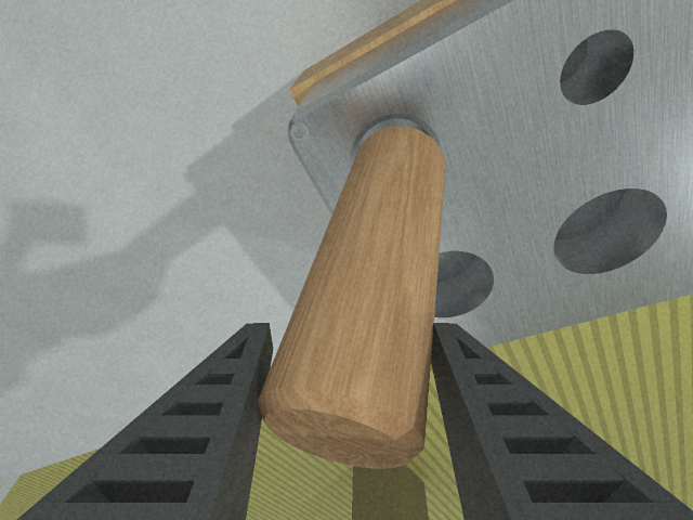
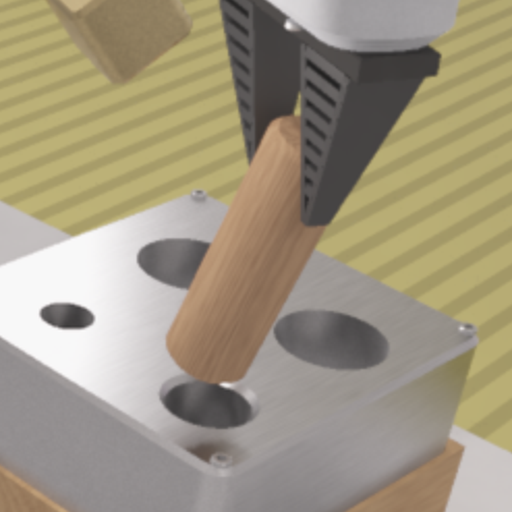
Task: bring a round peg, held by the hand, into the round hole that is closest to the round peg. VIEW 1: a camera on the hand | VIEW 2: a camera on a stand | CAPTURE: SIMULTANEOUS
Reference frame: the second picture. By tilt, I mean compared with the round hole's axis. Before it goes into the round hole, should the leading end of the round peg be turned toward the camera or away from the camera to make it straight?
toward
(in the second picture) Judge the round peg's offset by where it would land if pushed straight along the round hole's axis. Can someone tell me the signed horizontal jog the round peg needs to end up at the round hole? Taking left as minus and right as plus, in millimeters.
+4 mm
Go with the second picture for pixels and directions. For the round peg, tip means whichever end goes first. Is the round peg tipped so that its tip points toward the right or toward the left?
Its tip points toward the left.
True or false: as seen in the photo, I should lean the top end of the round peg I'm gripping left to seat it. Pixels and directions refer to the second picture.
True
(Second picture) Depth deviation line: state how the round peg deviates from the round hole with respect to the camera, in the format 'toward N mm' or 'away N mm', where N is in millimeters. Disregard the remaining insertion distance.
toward 2 mm
